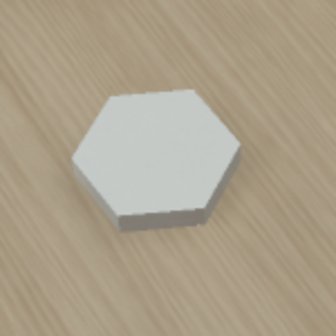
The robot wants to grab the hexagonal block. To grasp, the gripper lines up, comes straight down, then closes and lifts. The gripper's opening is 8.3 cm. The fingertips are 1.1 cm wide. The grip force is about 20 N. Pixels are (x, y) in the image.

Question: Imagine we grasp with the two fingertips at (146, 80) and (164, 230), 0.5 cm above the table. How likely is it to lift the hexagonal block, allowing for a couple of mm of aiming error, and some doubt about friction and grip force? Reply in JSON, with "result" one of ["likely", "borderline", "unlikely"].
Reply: {"result": "likely"}
